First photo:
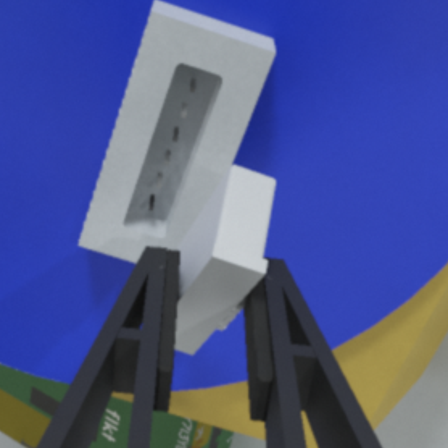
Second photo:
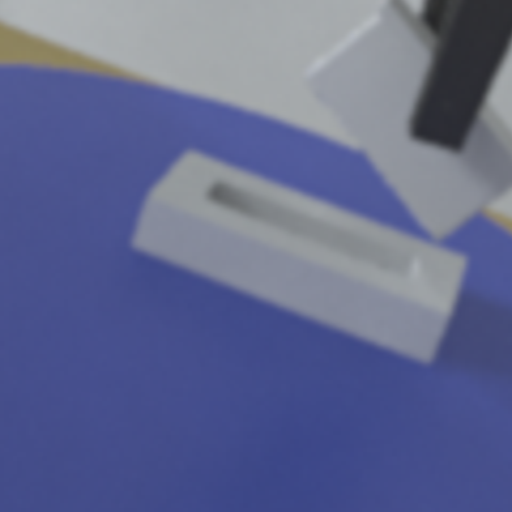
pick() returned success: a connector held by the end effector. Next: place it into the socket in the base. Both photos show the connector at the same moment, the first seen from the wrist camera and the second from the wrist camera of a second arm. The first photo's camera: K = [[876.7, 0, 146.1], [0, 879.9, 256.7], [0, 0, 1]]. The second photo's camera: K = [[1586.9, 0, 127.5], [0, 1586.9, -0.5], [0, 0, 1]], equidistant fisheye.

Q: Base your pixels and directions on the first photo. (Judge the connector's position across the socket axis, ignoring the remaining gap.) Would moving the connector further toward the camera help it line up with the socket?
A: Yes
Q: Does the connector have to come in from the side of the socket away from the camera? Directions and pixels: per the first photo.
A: Yes
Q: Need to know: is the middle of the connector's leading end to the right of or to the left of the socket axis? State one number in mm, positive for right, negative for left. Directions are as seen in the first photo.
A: 7.9
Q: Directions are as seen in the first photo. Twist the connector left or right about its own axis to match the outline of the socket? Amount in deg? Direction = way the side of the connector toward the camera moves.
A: left, 3°
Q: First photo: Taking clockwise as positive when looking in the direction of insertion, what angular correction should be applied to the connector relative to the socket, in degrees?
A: -3°
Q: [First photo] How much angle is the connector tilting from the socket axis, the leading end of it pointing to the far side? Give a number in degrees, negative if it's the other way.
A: -30
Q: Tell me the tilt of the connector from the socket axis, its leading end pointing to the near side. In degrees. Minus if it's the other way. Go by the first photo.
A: 30
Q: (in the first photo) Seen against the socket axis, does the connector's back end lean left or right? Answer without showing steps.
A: left
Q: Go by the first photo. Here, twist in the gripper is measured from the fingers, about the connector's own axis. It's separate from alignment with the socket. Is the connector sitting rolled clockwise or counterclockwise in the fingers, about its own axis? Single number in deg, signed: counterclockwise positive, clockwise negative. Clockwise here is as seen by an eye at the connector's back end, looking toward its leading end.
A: -14
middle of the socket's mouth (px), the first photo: (170, 155)
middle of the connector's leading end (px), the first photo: (220, 220)
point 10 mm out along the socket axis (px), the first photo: (167, 182)
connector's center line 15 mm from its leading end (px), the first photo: (202, 308)
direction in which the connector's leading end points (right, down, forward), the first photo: [0.21, -0.84, 0.50]
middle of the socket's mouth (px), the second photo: (312, 229)
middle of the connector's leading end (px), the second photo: (374, 153)
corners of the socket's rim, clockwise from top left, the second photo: (217, 179), (420, 258), (412, 280), (202, 197)
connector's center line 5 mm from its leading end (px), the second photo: (403, 131)
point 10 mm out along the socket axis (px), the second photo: (337, 160)
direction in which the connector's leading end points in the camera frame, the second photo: [-0.70, 0.61, 0.38]
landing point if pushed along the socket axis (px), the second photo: (352, 214)
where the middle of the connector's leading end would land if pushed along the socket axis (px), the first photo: (219, 193)
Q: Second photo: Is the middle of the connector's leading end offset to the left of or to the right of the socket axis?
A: right
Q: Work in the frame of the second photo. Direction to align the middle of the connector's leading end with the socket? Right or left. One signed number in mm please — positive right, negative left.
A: -4.3
